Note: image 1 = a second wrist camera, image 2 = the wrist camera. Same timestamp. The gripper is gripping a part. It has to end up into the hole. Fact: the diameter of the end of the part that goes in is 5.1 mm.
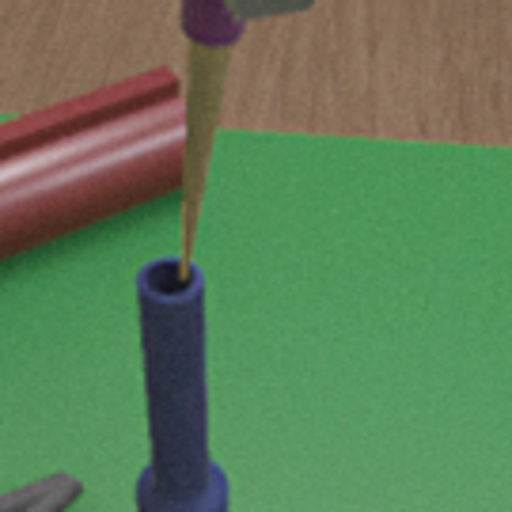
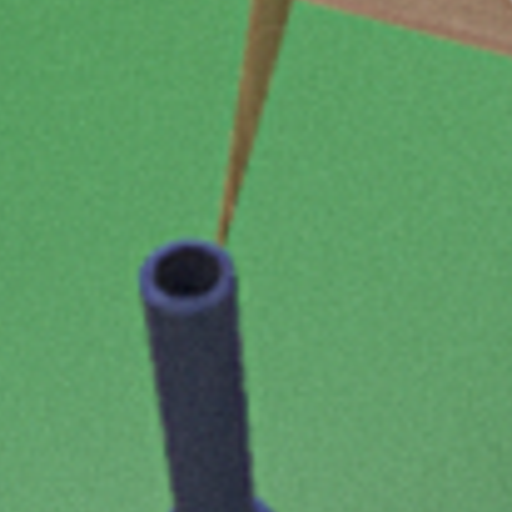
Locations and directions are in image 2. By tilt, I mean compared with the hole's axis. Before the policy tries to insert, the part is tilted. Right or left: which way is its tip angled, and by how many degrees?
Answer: Left, 12 degrees

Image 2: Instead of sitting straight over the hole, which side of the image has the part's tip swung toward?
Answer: Left
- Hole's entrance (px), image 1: [169, 277]
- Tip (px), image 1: [184, 276]
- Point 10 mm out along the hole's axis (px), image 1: [166, 225]
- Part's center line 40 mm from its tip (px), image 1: [207, 72]
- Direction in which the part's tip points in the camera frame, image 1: [-0.10, 0.54, 0.84]
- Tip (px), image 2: [221, 242]
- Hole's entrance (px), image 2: [187, 272]
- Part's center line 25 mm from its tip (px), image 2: [262, 48]
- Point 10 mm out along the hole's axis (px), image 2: [178, 203]
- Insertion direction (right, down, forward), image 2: [0.00, 0.69, 0.72]
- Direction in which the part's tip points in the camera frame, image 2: [-0.21, 0.71, 0.68]
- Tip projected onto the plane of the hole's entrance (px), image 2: [222, 263]
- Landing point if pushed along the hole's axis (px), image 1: [184, 292]

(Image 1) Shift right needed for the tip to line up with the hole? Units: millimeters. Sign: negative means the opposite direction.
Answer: -2.0

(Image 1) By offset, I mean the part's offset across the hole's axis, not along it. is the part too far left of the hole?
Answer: no
